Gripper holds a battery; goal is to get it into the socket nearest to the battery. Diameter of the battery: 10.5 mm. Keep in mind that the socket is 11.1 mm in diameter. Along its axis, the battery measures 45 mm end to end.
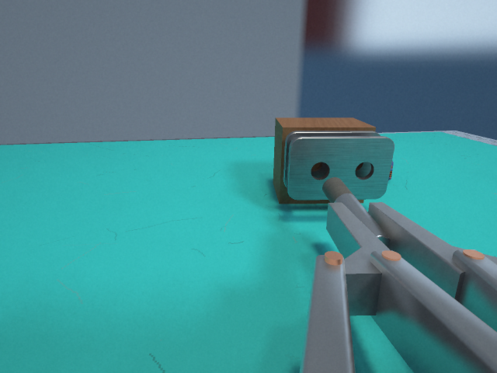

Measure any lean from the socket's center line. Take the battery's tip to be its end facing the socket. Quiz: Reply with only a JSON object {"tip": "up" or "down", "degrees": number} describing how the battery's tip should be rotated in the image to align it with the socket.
{"tip": "down", "degrees": 10}
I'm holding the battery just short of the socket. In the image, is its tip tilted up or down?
Up
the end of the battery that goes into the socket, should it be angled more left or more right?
right
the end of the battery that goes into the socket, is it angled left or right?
left
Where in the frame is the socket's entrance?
[320, 171]
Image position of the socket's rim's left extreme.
[310, 171]
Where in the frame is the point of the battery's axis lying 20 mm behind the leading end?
[349, 209]
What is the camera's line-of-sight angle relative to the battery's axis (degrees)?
40°
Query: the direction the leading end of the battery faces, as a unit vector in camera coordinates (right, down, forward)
[-0.14, -0.52, 0.84]
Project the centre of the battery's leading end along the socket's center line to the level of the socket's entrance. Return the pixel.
[319, 169]
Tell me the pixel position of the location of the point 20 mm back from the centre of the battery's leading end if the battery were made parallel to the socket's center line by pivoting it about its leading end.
[345, 202]
